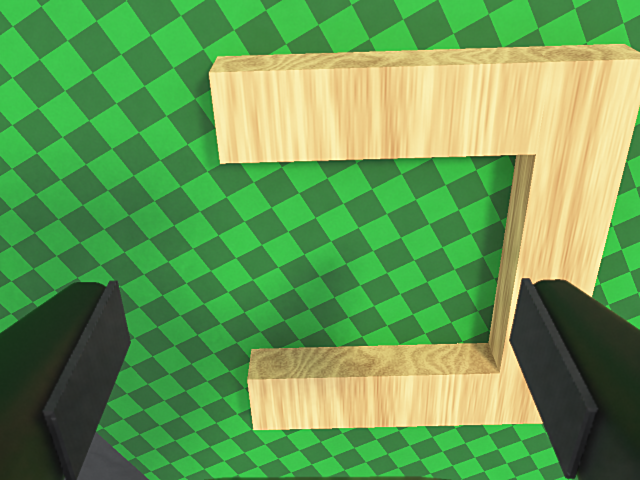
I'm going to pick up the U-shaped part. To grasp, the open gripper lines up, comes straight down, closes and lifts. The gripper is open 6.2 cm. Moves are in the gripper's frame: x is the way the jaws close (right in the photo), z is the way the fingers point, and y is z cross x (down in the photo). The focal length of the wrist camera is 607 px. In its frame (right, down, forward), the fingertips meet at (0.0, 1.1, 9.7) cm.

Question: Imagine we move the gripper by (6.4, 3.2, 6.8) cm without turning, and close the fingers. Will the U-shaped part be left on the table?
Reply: No

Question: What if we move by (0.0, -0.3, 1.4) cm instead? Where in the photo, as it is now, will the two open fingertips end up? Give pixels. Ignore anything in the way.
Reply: (143, 250) and (495, 248)

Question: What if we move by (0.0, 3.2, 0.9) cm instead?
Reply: (163, 410) and (475, 408)

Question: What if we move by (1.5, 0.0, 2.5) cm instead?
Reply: (239, 232) and (558, 230)

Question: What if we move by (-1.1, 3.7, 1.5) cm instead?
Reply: (122, 407) and (414, 405)
